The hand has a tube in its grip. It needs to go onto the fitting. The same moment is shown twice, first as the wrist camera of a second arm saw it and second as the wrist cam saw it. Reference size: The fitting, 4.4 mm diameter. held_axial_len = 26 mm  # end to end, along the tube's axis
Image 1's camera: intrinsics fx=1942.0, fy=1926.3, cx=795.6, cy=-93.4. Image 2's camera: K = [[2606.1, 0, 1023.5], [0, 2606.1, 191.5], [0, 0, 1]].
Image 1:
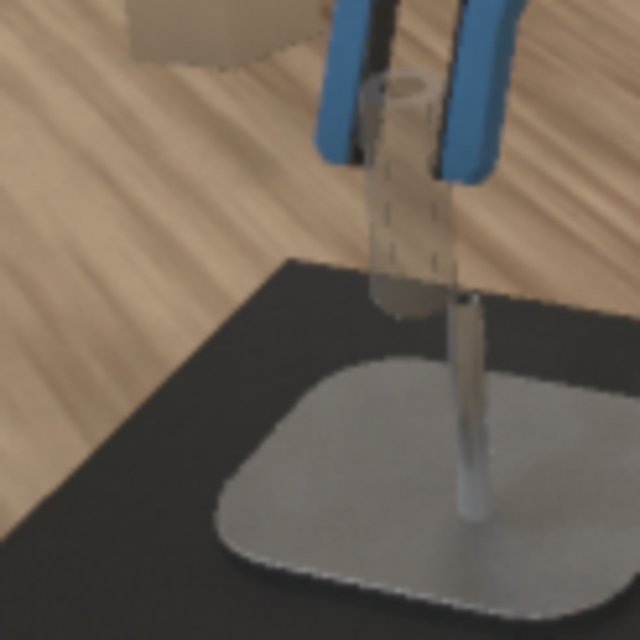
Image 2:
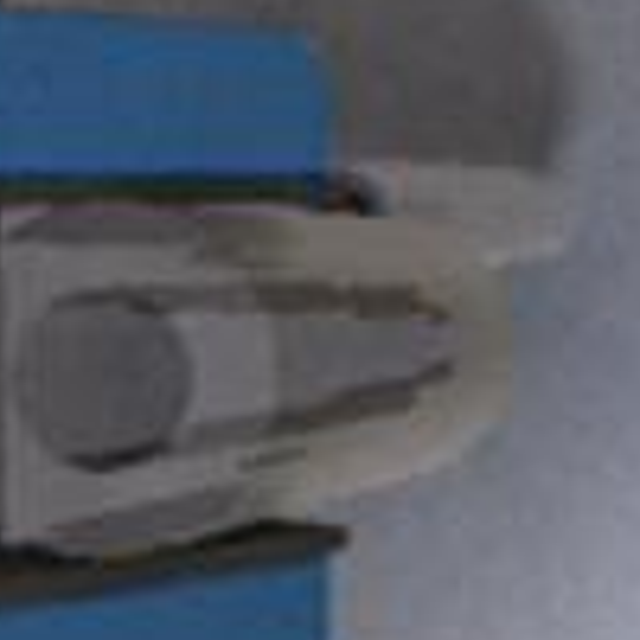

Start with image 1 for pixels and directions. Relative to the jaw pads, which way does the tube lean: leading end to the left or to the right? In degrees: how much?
1.5° left
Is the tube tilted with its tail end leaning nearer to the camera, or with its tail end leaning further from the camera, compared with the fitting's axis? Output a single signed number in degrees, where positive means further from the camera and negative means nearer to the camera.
-0.6
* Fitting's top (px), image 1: (462, 299)
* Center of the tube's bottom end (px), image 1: (415, 295)
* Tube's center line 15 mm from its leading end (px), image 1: (408, 178)
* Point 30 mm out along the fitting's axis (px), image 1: (446, 58)
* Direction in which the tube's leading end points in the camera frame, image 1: [-0.02, 0.93, 0.37]
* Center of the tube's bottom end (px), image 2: (391, 346)
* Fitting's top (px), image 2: (341, 217)
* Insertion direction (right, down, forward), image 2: [0.05, 0.01, 1.00]
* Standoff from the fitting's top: 0.1 cm
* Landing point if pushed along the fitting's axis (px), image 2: (398, 345)
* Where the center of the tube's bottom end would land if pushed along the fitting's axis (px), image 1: (416, 302)
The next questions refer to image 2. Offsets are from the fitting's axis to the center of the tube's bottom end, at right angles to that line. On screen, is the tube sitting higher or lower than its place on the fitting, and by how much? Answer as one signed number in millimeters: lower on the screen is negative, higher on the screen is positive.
-5 mm
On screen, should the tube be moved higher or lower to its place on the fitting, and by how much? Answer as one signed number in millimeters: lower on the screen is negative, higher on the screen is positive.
+5 mm
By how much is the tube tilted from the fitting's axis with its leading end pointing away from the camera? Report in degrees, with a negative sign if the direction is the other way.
0.2
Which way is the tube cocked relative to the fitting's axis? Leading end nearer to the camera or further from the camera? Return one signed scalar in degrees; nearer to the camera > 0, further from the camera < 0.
-0.2
